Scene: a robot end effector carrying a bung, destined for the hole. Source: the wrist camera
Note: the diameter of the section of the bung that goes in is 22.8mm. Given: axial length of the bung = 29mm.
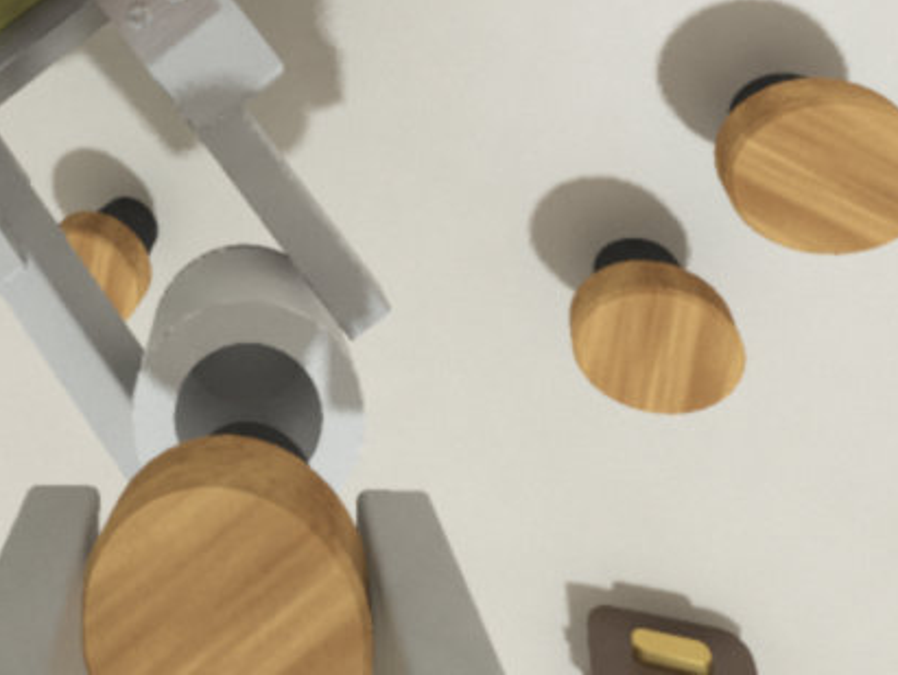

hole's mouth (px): [248, 417]
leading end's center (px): [250, 488]
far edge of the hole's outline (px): [251, 492]
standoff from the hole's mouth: 9.8 mm
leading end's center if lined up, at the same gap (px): [249, 452]
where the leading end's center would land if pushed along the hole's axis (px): [249, 451]

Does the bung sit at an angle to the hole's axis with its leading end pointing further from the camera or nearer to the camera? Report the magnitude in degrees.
further, 4°

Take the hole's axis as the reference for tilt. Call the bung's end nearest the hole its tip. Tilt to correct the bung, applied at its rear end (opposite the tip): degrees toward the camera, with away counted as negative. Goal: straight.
-4°

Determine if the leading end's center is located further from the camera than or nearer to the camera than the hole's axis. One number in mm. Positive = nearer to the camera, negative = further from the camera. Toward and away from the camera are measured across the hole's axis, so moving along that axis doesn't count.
-5.2

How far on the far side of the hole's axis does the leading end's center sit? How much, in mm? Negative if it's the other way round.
5.2

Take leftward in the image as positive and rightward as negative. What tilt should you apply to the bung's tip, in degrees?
8°

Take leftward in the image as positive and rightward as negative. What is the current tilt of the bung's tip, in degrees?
-8°
